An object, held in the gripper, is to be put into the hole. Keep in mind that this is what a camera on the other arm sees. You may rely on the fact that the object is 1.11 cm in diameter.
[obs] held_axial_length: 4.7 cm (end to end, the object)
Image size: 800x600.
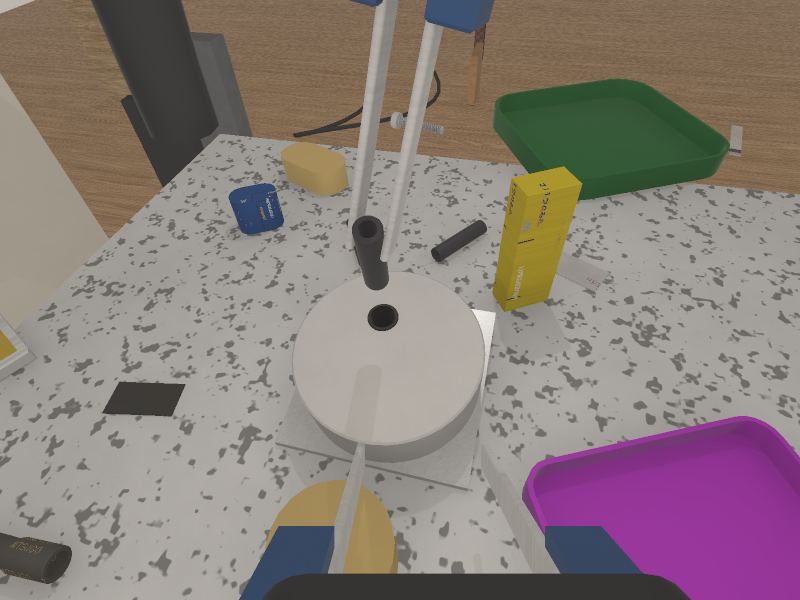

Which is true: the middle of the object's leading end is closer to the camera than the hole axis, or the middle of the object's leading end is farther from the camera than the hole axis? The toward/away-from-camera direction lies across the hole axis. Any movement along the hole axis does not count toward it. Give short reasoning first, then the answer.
Leading end at (376, 278), hole at (382, 316)
Gap along the axis ≈ 36.2 mm
Pushed straight in, it lands at (384, 320)
Its miss has a component of 4.5 px closer to the camera
Scale that way ≈ 1.65 px/mm
Offset = 4.5 / 1.65 = 2.7 mm
=> closer
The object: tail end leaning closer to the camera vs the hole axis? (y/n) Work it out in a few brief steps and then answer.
If it were straight, the object would be seen about 37° from end-on
It's seen about 22° from end-on
Its tail end leans 37 - 22 = 15° closer to the camera, so its leading end points farther from the camera
=> yes
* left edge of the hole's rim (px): (370, 319)
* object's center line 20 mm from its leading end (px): (373, 260)
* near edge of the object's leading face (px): (378, 290)
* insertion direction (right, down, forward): [0.07, 0.55, 0.83]
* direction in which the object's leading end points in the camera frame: [0.02, 0.32, 0.95]
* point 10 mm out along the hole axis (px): (380, 305)
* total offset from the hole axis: 2.8 mm
